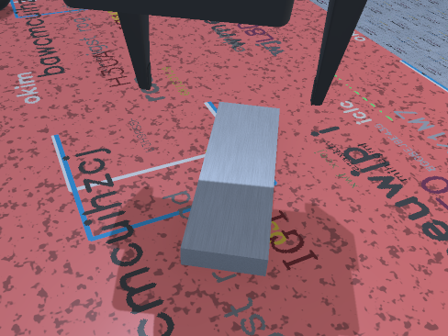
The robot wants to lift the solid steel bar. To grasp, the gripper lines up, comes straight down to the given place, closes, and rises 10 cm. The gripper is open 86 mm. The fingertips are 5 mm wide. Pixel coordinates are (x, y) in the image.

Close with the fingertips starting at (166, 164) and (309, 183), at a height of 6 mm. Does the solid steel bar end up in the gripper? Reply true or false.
true
